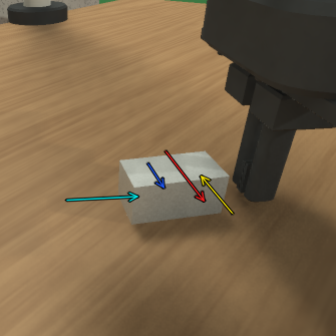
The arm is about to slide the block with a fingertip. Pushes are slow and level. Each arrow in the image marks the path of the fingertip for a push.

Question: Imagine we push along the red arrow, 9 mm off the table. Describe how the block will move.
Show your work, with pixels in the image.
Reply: The push goes from [165, 151] to [203, 200].
In the image, it goes mostly down.
The center of mass is at [169, 186].
The push's line passes right of the center of mass.
Pushing down, right of the center of mass, turns it clockwise.
Answer: It slides, and turns clockwise by about 65° (seen from above).
